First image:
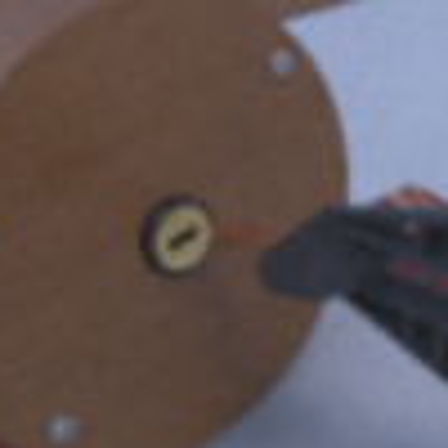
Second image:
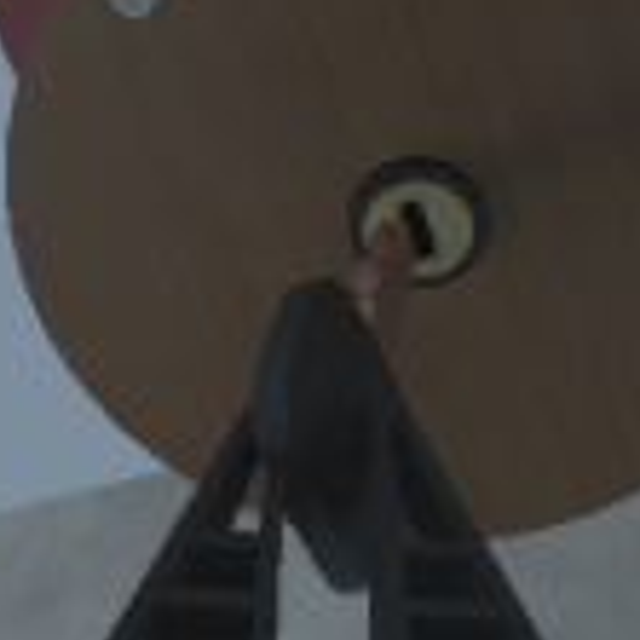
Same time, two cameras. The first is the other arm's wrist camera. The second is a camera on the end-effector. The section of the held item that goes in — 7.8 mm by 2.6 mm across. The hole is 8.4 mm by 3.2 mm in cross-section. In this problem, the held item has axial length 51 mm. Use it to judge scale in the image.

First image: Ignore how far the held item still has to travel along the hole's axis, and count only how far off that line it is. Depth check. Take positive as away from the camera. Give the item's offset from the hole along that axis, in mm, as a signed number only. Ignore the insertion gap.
+2.1
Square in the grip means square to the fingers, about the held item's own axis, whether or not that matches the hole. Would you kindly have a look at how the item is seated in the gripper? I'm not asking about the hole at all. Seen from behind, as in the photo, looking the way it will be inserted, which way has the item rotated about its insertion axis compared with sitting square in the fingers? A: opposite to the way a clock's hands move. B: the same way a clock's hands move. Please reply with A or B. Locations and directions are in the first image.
A
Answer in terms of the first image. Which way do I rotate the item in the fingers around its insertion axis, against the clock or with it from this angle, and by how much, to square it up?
With the clock, 28.0°
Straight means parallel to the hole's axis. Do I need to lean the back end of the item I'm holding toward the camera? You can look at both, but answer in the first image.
No.
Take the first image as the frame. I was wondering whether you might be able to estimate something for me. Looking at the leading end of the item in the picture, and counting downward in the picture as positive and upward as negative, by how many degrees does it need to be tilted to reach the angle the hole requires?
-4.9°
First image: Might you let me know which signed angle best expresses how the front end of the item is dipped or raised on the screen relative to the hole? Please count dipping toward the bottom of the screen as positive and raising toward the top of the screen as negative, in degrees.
+4.9°
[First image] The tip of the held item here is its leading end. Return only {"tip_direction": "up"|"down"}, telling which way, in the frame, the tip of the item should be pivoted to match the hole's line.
{"tip_direction": "up"}
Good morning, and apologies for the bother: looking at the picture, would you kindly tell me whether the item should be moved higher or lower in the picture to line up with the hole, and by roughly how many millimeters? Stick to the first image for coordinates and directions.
Lower, by 4.1 mm
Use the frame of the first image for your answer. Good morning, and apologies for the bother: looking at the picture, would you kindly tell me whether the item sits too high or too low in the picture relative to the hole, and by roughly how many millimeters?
Too high, by 4.1 mm
